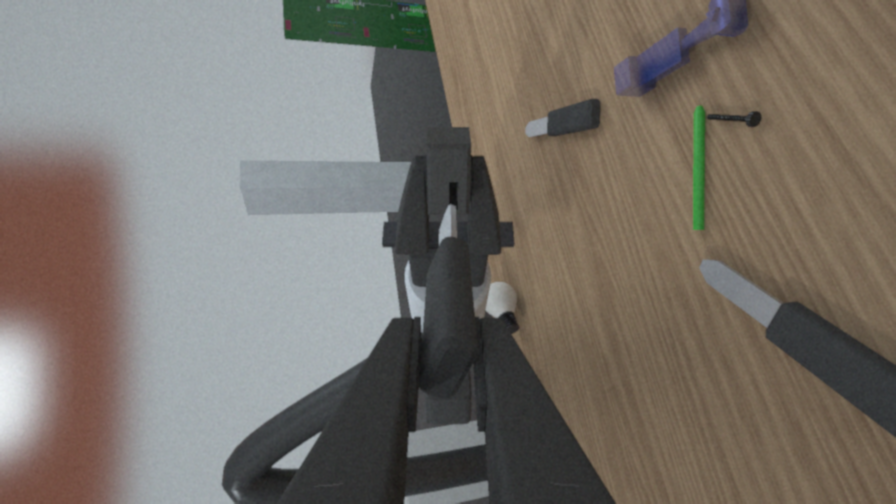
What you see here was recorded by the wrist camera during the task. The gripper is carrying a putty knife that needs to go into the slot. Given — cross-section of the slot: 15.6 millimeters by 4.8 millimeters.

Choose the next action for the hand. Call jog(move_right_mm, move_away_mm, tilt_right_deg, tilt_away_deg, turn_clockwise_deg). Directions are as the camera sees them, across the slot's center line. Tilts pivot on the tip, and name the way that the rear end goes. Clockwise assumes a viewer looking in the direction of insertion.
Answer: jog(3.1, 4.4, 0, 5, -22)
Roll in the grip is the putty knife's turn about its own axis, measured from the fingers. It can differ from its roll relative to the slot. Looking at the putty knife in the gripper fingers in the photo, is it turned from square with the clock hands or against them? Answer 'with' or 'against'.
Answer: with
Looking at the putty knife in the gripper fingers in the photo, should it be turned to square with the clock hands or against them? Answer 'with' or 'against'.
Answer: against
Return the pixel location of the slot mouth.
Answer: (453, 196)
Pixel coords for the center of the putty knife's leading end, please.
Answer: (447, 211)
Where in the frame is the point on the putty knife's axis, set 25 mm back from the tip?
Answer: (447, 234)
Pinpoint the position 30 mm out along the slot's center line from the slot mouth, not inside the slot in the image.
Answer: (454, 225)
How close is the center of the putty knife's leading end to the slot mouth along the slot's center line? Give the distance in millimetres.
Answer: 25 mm
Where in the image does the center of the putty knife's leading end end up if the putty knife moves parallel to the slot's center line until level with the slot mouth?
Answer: (447, 188)
